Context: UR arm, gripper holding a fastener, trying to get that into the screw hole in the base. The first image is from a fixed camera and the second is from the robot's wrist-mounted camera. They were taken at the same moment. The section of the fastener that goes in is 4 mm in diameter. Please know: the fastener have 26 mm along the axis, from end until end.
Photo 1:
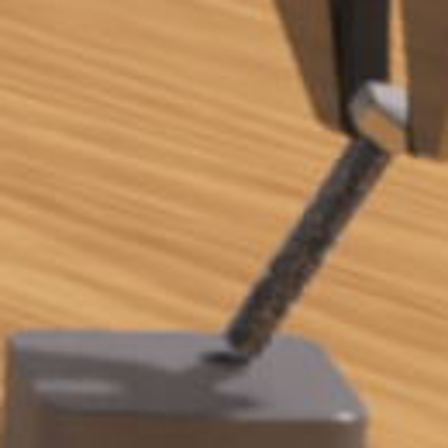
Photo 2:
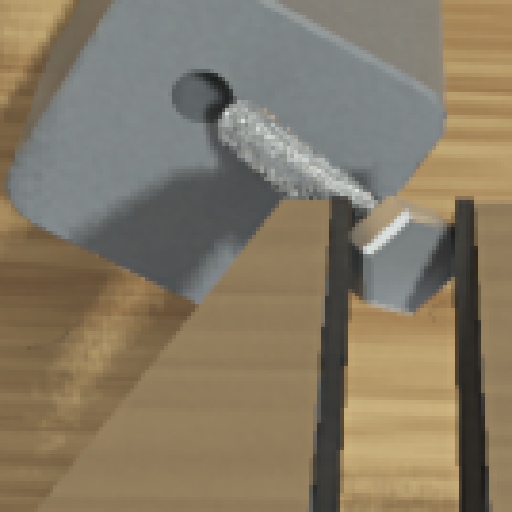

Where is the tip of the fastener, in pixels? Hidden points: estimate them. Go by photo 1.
(240, 344)
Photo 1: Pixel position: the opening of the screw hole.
(224, 359)
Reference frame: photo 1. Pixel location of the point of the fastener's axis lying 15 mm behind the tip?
(331, 209)
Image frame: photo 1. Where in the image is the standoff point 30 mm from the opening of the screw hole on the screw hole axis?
(242, 11)
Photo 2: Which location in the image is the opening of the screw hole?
(202, 97)
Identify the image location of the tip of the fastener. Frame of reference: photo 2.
(240, 125)
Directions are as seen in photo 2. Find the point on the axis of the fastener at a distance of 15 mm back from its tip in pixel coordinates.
(330, 198)
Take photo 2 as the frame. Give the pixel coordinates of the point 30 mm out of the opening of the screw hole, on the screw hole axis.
(149, 374)
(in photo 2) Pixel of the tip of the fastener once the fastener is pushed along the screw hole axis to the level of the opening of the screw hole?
(243, 109)
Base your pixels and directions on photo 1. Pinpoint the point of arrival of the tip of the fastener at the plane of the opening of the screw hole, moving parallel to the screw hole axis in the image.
(239, 368)
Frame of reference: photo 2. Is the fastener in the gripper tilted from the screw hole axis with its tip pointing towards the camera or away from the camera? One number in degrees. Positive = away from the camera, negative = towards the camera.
18
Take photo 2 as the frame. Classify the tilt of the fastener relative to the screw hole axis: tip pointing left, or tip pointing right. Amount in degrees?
25° left
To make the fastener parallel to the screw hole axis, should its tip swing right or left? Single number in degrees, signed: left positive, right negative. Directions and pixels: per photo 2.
-25
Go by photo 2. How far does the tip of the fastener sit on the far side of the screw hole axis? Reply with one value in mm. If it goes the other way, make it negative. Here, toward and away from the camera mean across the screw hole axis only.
0.4
